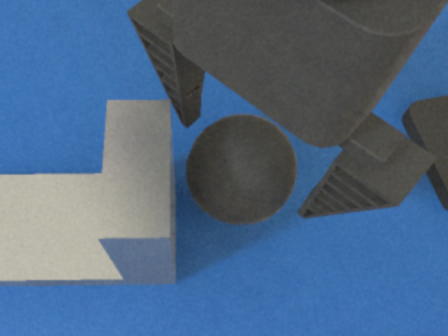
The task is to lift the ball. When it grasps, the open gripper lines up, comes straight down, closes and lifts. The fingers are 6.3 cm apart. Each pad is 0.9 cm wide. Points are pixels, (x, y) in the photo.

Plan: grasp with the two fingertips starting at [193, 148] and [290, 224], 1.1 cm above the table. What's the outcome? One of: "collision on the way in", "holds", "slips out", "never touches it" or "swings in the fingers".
holds
